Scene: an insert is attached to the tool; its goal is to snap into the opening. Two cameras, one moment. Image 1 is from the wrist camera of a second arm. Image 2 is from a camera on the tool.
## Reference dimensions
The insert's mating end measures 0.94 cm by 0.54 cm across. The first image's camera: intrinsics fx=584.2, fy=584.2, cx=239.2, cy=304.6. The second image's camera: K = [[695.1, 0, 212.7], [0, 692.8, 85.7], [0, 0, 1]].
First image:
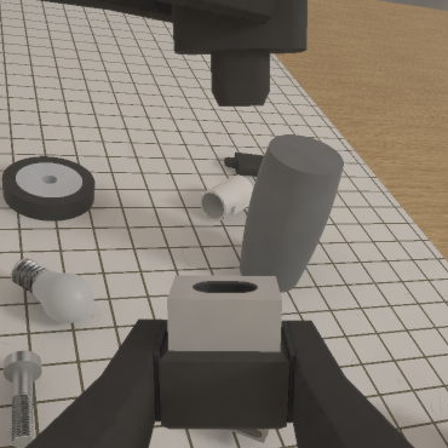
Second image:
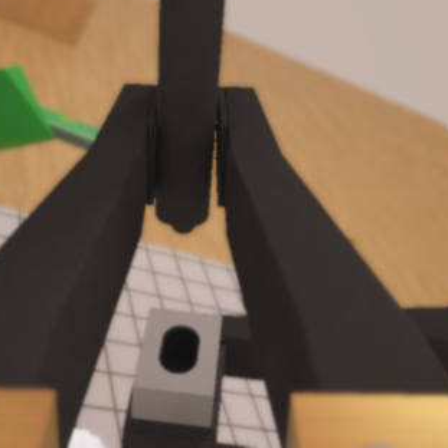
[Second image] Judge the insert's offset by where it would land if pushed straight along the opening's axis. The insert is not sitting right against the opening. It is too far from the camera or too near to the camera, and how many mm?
Too far from the camera, by 2.4 mm.

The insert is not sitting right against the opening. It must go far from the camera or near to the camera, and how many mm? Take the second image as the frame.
Near to the camera, by 2.4 mm.

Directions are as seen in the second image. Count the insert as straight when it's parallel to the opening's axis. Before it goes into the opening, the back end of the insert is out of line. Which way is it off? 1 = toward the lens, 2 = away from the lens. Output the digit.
1

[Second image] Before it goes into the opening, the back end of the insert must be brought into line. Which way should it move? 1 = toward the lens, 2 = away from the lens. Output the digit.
2

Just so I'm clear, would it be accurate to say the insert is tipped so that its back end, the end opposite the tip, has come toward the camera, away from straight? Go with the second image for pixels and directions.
Yes

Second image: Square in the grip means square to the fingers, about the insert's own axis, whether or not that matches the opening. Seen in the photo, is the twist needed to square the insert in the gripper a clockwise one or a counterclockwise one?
It's a counterclockwise twist.

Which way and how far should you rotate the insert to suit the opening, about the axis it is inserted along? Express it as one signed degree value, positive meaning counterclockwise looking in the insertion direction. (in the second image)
-2.7°

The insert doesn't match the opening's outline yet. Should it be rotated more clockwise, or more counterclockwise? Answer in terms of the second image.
It should be rotated more clockwise.
